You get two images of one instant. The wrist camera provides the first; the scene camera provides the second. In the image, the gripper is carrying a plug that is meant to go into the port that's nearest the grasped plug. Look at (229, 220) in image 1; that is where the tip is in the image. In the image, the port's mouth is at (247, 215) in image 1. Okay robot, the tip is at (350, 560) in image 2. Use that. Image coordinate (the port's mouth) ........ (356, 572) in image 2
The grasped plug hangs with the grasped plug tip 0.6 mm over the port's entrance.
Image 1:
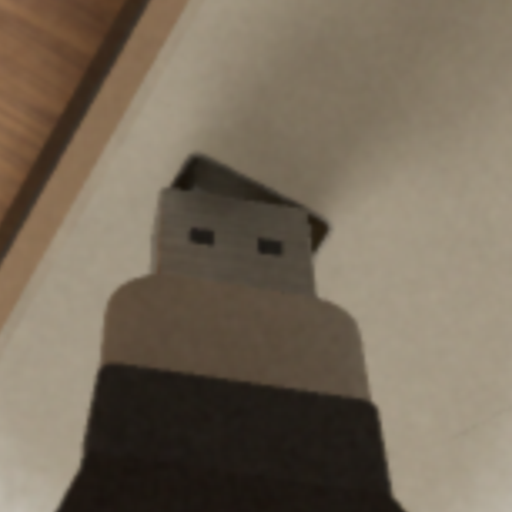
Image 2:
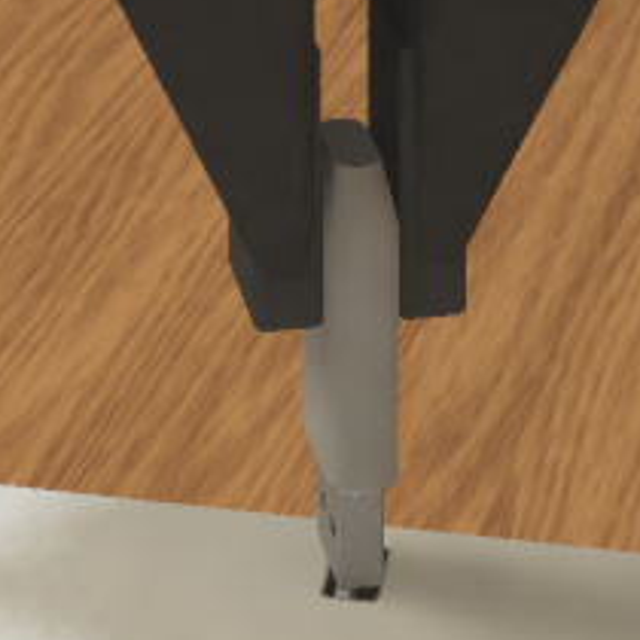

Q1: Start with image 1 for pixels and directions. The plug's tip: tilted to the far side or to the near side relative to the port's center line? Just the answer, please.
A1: near side
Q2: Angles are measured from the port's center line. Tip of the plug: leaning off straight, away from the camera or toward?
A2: Toward
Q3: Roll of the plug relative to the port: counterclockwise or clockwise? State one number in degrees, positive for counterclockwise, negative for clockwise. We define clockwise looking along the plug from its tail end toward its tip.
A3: 17.7
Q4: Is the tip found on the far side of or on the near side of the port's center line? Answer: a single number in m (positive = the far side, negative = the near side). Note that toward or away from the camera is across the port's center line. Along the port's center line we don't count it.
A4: 0.0001
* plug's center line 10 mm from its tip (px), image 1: (232, 305)
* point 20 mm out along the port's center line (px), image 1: (246, 378)
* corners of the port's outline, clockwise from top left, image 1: (193, 153), (332, 225), (301, 277), (163, 206)
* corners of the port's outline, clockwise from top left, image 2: (337, 543), (389, 548), (375, 602), (322, 596)
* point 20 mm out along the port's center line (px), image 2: (369, 386)
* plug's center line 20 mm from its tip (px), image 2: (349, 380)
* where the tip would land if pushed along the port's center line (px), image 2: (349, 566)
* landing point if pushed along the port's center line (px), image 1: (229, 216)
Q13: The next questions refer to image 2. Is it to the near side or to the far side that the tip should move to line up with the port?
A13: near side
